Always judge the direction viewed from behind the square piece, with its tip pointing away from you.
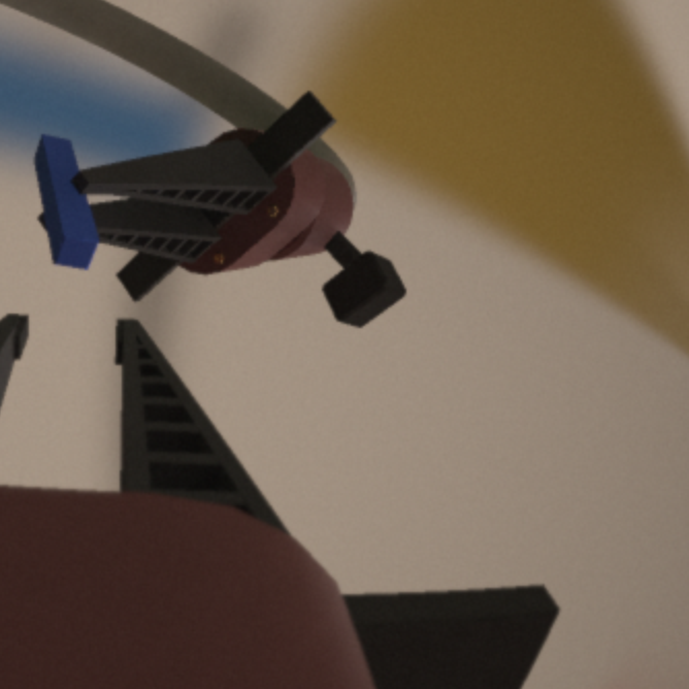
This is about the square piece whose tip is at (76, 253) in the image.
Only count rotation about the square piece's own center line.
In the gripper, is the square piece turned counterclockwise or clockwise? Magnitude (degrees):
clockwise, 19°
